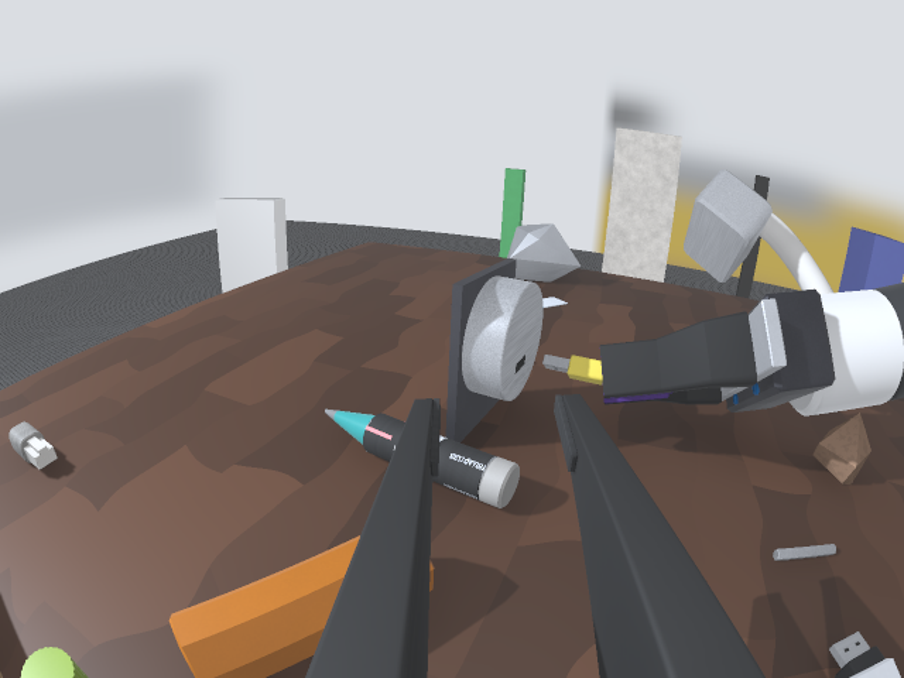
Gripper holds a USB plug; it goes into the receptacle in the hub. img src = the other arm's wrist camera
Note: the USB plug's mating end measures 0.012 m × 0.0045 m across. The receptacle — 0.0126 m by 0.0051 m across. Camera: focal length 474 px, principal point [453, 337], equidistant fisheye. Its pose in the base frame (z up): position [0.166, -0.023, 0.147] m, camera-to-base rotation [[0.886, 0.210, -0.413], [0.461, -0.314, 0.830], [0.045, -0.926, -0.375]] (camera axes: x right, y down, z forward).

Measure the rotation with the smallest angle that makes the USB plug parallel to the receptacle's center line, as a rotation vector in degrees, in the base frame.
[0, 0, -3]
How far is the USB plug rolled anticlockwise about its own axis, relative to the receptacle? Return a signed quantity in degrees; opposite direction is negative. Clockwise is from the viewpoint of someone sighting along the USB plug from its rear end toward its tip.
-34
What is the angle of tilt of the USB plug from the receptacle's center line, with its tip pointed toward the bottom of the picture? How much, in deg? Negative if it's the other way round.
1
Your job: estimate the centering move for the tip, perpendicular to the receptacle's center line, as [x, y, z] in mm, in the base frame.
[0.0, -9.7, 0.3]
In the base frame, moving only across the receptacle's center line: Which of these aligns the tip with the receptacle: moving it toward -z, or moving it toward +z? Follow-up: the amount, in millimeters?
0 mm
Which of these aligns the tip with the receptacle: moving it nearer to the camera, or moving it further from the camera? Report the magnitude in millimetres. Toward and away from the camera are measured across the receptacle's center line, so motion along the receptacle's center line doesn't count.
Hard to tell from this view: probably between 17 mm nearer and 7 mm nearer. A closer look or another angle would help.
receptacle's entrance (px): [520, 364]
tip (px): [545, 361]
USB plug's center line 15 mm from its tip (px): [576, 368]
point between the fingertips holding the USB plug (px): [602, 376]
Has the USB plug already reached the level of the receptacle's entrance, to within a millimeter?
no
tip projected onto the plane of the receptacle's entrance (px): [527, 357]
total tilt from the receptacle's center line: 3 degrees
